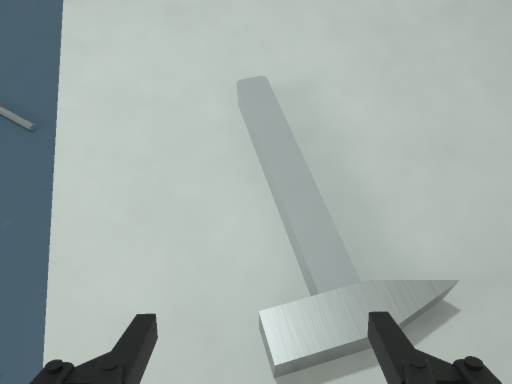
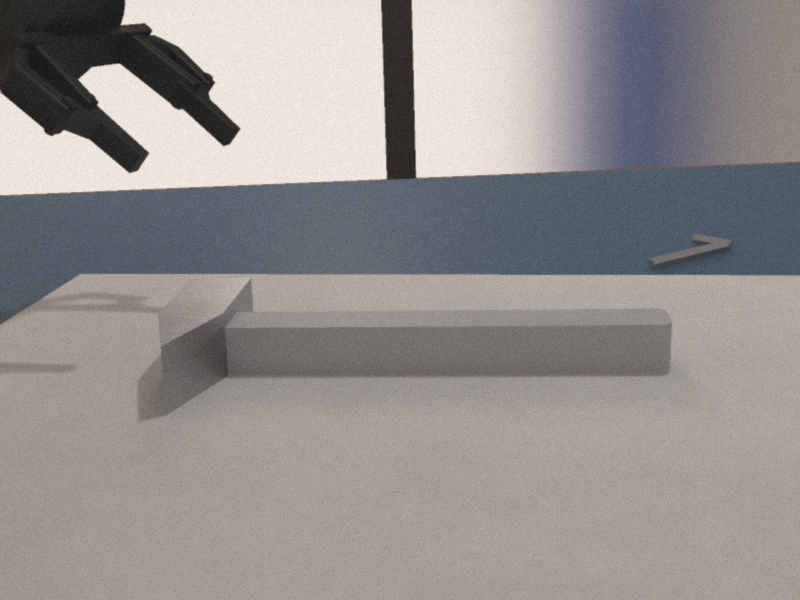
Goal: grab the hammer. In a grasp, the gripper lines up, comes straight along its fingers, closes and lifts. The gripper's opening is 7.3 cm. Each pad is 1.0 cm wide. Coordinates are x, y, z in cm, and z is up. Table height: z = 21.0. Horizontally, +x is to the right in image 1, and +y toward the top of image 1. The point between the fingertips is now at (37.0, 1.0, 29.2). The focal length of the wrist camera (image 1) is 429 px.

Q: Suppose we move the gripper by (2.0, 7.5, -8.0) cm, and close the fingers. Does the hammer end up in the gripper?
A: No.

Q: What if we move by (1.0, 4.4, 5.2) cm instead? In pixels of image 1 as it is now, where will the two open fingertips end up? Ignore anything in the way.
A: (175, 129) and (414, 125)

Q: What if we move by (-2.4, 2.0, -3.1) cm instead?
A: (121, 304) and (290, 303)

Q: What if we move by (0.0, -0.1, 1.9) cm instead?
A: (144, 310) and (380, 308)

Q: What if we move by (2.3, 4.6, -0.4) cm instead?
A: (230, 219) and (405, 217)

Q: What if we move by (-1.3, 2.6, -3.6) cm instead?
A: (152, 295) and (315, 293)
